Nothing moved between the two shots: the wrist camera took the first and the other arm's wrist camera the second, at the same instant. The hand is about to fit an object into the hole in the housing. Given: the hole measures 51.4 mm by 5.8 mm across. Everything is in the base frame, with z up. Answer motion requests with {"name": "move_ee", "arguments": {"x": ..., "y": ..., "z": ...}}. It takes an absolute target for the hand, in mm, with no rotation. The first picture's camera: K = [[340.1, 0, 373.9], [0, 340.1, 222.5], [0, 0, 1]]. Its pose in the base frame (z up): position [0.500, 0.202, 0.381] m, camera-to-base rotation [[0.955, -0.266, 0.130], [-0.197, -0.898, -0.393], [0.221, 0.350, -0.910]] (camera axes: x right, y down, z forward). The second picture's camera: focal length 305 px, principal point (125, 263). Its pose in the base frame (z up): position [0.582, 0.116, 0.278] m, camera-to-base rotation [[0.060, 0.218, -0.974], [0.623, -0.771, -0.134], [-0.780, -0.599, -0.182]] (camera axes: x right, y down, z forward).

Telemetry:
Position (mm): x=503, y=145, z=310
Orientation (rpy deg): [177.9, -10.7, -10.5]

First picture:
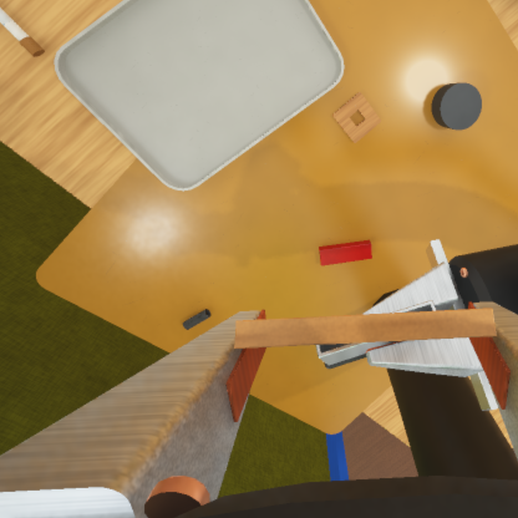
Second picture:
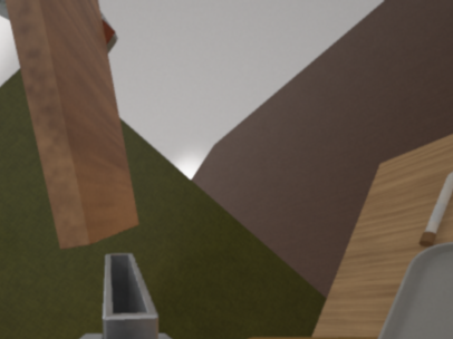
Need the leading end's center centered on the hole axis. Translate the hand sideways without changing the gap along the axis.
{"name": "move_ee", "arguments": {"x": 504, "y": 147, "z": 308}}

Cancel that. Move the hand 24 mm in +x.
{"name": "move_ee", "arguments": {"x": 527, "y": 145, "z": 310}}
